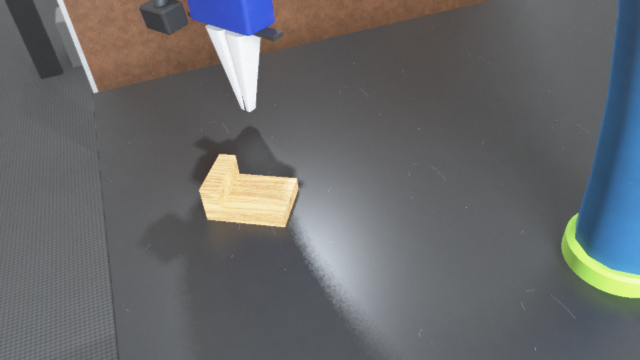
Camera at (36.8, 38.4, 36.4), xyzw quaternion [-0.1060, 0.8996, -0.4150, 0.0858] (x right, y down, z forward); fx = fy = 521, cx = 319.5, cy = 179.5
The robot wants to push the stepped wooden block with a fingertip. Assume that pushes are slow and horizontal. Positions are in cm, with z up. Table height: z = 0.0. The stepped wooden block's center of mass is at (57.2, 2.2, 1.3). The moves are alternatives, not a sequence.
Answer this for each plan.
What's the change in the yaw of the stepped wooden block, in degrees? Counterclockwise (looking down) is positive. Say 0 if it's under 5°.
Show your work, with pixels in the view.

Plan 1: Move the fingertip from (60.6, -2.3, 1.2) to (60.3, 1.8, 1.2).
Center of mass: (244, 194)
Path: (231, 165) to (218, 189)
Looking along the push, its line passes 3.0 cm right of the center of mass.
Pushing on the right turns it counterclockwise.
Answer: 31

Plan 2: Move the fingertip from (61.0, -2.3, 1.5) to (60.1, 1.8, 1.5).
Center of mass: (244, 194)
Path: (227, 162) to (220, 186)
Looking along the push, its line passes 2.7 cm right of the center of mass.
Pushing on the right turns it counterclockwise.
Answer: 30

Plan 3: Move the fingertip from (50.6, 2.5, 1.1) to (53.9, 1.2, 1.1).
Center of mass: (244, 194)
Path: (304, 206) to (277, 193)
Looking along the push, its line passes 2.1 cm right of the center of mass.
Pushing on the right turns it counterclockwise.
Answer: 11

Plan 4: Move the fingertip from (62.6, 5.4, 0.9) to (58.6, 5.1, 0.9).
Center of mass: (244, 194)
Path: (184, 210) to (220, 213)
Looking along the push, its line passes 2.8 cm right of the center of mass.
Pushing on the right turns it counterclockwise.
Answer: 28

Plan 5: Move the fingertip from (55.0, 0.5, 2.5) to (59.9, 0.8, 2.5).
Center of mass: (244, 194)
Path: (268, 177) to (223, 173)
Looking along the push, its line passes 1.5 cm right of the center of mass.
Pushing on the right turns it counterclockwise.
Answer: 18

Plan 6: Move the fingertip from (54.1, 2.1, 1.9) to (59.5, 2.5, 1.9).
Center of mass: (244, 194)
Path: (271, 193) to (221, 189)
Looking along the push, its line passes 0.2 cm left of the center of mass.
That leaves almost no lever to turn it.
Answer: 0

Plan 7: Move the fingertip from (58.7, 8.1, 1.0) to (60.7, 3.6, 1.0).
Center of mass: (244, 194)
Path: (207, 234) to (207, 200)
Looking along the push, its line passes 3.8 cm left of the center of mass.
Pushing on the left turns it clockwise.
Answer: -29

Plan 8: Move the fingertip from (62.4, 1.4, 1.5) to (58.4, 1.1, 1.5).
Center of mass: (244, 194)
Path: (201, 181) to (237, 184)
Looking along the push, its line passes 1.1 cm left of the center of mass.
Pushing on the left turns it clockwise.
Answer: -21
